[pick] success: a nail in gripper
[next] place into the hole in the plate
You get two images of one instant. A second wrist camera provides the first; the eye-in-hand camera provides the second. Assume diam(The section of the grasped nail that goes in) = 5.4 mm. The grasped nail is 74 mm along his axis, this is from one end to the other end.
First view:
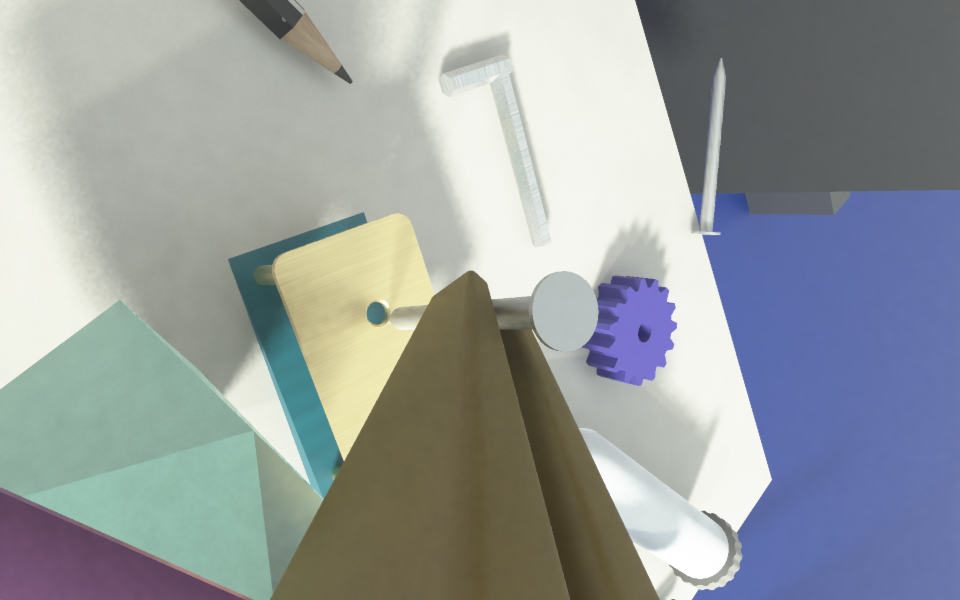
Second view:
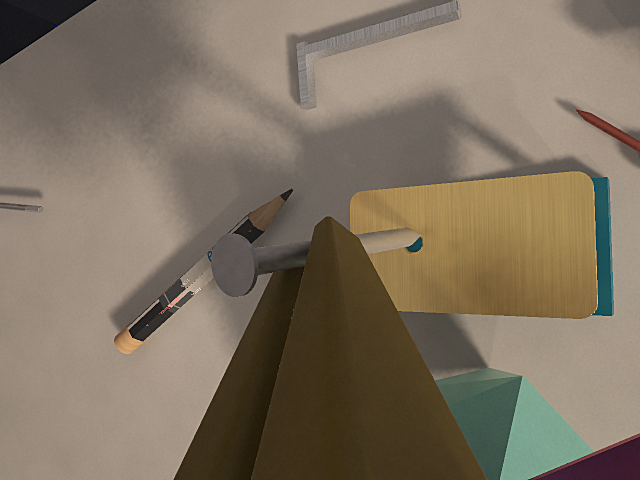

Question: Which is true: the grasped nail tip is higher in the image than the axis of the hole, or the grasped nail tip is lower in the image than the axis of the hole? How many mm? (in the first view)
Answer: lower, 1.2 mm

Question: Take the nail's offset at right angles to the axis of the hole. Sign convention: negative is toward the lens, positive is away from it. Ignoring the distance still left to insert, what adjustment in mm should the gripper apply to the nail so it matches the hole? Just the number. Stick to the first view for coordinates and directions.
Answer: -3.2

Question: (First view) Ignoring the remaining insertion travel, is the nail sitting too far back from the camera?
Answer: Yes.

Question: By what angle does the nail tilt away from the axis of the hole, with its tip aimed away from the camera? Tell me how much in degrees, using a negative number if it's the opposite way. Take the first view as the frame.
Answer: +8

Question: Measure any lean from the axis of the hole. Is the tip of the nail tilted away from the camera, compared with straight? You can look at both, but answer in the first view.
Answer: Yes
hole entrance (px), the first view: x=378, y=313
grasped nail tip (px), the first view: x=389, y=318
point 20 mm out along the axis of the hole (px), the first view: x=420, y=316
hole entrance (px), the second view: x=412, y=242
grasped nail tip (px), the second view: x=420, y=234
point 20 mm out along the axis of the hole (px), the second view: x=383, y=241
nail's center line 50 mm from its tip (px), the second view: x=313, y=252
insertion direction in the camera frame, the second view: [0.54, 0.03, 0.84]
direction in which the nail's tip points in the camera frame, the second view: [0.62, -0.09, 0.78]
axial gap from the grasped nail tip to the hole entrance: 0.2 mm
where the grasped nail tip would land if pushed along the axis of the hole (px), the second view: x=420, y=234
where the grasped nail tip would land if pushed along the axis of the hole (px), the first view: x=389, y=318

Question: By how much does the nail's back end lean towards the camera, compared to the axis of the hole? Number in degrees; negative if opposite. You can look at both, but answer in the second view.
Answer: -5

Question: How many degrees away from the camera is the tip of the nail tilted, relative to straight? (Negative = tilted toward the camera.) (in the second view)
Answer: -5°
